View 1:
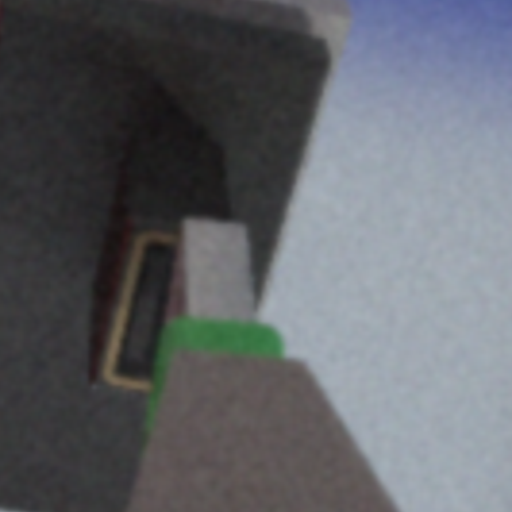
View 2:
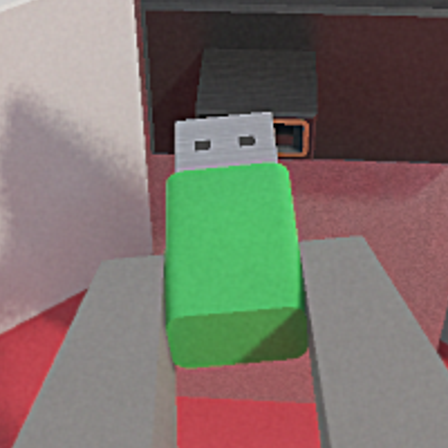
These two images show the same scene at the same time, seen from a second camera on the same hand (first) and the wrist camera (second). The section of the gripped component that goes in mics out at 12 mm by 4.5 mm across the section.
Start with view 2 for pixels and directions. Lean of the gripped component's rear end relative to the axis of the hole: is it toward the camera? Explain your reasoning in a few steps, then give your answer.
Leading end at (224, 130)
30 mm back along its center line: (235, 305)
If it were straight, that would be at (207, 310)
The difference has a component of 6.5 px toward the camera
At about 6.5 px/mm, that's 6.5 / 6.5 = 1.0 mm
Its rear end leans asin(1.0 / 30) = 2° that way, so its leading end points away from the camera
Answer: Yes

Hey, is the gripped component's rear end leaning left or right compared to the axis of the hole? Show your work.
Leading end at (224, 130)
30 mm back along its center line: (235, 305)
If it were straight, that would be at (207, 310)
The difference has a component of 28.2 px right
At about 9.81 px/mm, that's 28.2 / 9.81 = 2.9 mm
Its rear end leans asin(2.9 / 30) = 6° that way, so its leading end points left
Answer: Right

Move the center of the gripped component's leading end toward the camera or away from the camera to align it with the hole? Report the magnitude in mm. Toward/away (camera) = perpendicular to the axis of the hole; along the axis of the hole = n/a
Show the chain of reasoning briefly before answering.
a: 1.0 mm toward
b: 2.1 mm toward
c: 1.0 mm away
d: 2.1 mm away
View 2: leading end at (224, 130), hole at (255, 137)
View 1: leading end at (201, 288), hole at (158, 315)
Let g be the gap along the axis, d the offset away from view 2's camera, and s the offset to the right in view 2
s ≈ -3.9 mm
In view 2 it looks -0.7 mm out along the axis: 0.62 g + 0.78 d + 0.02 s = -0.7
In view 1 it looks 3.2 mm across the axis (right is positive): -0.95 d - 0.3 s = 3.2
Solving: g = 1.7 mm, d = -2.1 mm
Answer: d

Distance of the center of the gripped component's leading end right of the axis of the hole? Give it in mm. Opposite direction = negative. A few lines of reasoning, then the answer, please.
Leading end at (224, 130), hole at (255, 137)
Gap along the axis ≈ 1.6 mm
Pushed straight in, it lands at (225, 122)
Its miss has a component of 30.8 px left
Scale that way ≈ 7.89 px/mm
Offset = 30.8 / 7.89 = 3.9 mm
Answer: -3.9
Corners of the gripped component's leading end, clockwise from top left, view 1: (182, 217), (246, 223), (219, 355), (160, 350)
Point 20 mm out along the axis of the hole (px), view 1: (164, 478)
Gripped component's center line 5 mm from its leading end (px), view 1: (205, 331)
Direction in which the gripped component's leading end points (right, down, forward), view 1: [-0.02, -0.67, 0.74]
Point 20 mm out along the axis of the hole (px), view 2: (248, 248)
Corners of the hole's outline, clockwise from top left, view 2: (207, 121), (304, 124), (302, 153), (207, 150)
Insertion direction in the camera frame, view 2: [0.08, -0.69, 0.72]
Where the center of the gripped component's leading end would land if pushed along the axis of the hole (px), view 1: (201, 277)

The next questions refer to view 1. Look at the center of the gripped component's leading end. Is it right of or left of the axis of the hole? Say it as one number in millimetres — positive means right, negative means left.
3.3
